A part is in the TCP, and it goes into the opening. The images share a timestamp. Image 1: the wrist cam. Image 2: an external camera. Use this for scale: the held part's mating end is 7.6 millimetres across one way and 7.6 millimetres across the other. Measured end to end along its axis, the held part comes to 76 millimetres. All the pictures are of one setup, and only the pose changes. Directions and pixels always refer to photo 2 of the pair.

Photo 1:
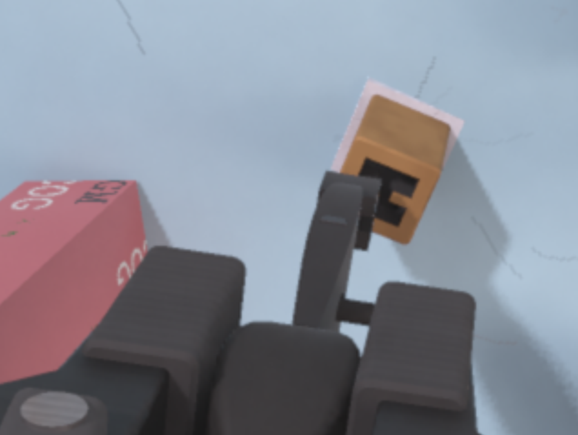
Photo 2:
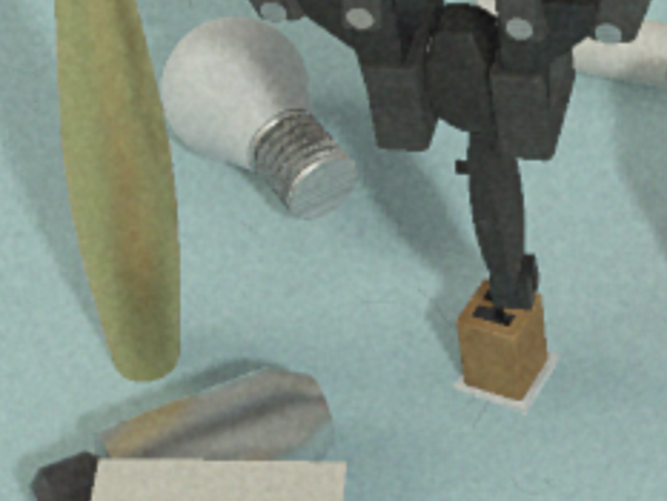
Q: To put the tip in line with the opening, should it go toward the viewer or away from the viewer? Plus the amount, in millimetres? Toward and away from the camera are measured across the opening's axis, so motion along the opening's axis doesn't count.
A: away, 1.0 mm
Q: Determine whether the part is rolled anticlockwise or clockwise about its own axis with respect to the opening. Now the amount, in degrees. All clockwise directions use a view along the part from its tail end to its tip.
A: anticlockwise, 12.9 degrees
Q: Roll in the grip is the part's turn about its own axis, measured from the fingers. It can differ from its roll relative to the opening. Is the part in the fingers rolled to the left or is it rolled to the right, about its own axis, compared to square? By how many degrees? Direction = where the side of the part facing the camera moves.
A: left, 1.2 degrees
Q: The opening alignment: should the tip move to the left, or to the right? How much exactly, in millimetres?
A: left, 3.8 mm
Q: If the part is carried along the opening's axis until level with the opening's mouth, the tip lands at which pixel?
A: (519, 308)
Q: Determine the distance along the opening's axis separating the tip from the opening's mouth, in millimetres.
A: 4.0 mm

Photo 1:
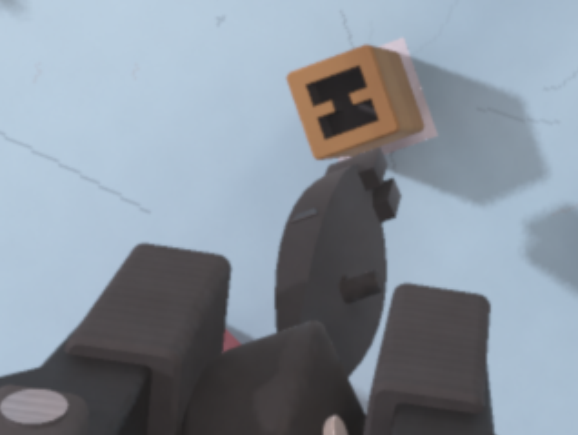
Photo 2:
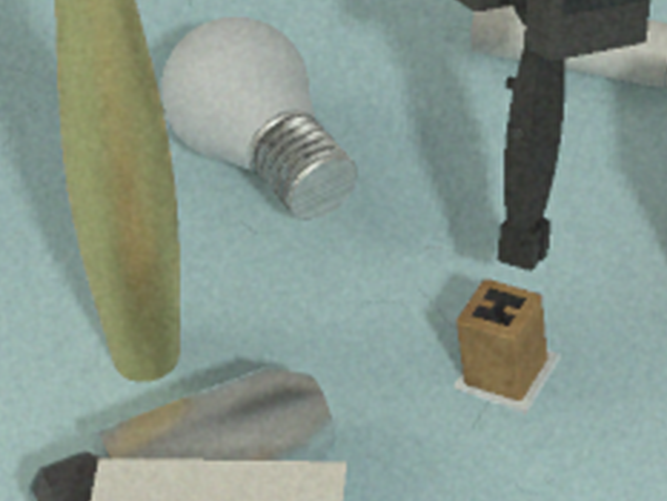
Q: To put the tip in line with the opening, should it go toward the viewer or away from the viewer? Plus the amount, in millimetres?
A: toward, 9.7 mm
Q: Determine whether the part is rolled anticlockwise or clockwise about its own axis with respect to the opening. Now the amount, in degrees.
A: clockwise, 0.2 degrees
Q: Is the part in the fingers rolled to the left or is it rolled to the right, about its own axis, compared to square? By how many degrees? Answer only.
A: right, 30.0 degrees
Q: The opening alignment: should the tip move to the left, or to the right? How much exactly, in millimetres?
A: left, 5.6 mm
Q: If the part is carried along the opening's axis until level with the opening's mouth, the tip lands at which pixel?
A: (523, 268)
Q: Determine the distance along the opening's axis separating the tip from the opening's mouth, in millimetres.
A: 2.5 mm

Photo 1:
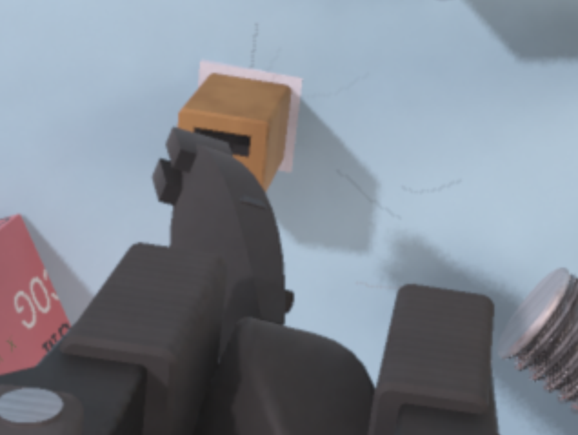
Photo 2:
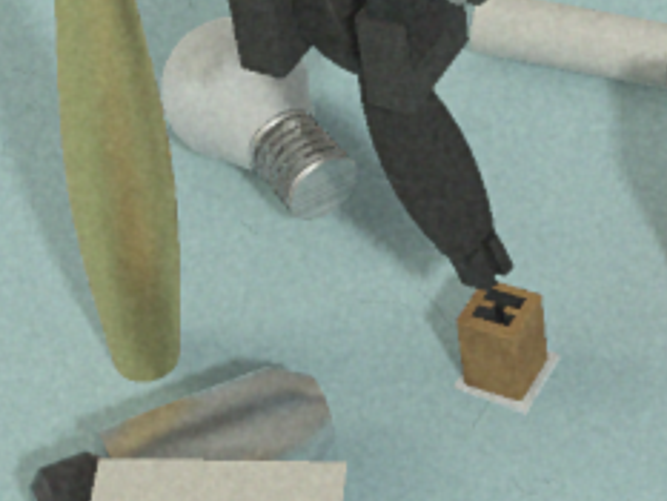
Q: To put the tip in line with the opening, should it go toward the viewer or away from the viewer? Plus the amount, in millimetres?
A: away, 4.7 mm
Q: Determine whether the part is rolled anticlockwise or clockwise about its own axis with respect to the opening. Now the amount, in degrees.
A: clockwise, 16.6 degrees
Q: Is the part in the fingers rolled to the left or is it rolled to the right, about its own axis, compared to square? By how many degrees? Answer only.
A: left, 16.7 degrees
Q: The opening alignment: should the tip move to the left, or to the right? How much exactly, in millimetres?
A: right, 1.2 mm
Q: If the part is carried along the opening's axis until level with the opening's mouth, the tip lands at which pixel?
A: (495, 325)
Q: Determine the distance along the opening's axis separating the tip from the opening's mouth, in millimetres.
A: 13.4 mm

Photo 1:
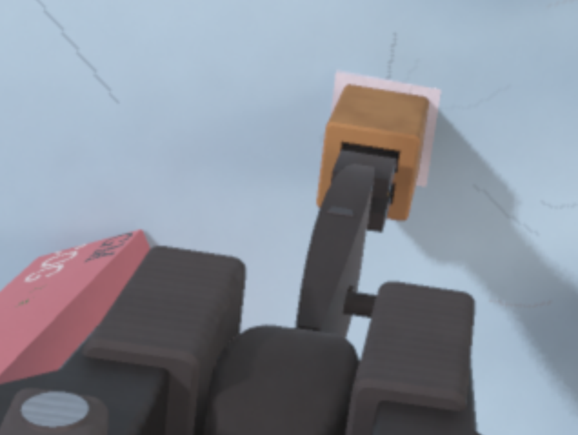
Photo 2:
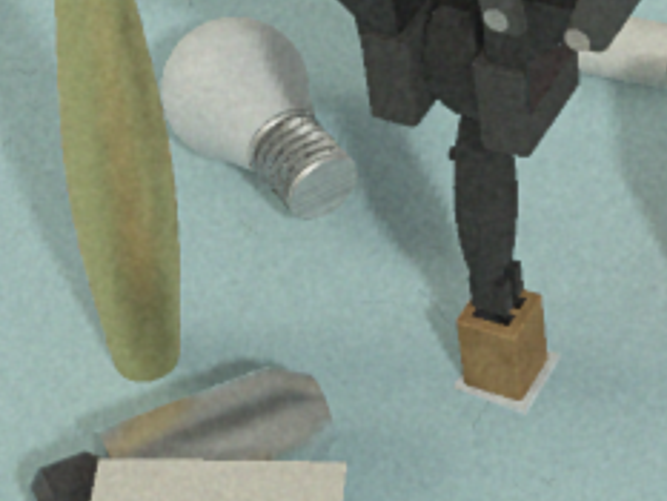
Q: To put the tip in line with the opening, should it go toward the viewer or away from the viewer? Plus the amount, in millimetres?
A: 0.0 mm
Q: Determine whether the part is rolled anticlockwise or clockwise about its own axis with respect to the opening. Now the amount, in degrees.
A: 0.0 degrees
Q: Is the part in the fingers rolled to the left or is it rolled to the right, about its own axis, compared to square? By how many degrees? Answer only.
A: 0.0 degrees
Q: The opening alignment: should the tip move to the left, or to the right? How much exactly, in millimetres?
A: 0.0 mm
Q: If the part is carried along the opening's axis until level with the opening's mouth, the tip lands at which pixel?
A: (499, 307)
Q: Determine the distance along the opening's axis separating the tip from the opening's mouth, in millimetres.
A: 2.3 mm

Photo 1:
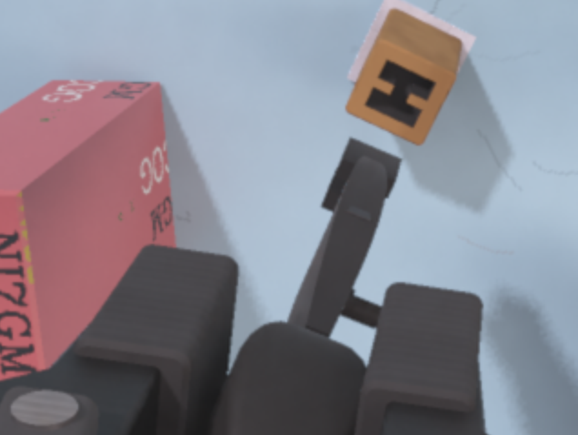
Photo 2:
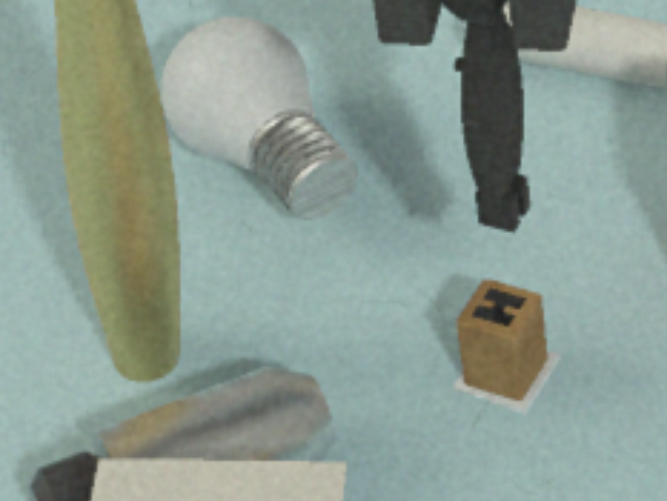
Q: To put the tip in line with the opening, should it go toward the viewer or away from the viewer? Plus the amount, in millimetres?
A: toward, 3.8 mm
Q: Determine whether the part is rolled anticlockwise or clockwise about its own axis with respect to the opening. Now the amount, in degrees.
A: anticlockwise, 1.9 degrees
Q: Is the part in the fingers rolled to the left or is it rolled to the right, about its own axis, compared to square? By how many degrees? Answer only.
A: left, 15.2 degrees
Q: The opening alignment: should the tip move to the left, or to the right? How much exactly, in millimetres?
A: left, 3.1 mm
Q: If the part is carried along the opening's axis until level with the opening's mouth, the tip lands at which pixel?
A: (513, 291)
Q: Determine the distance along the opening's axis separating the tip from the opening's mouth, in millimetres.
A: 20.5 mm
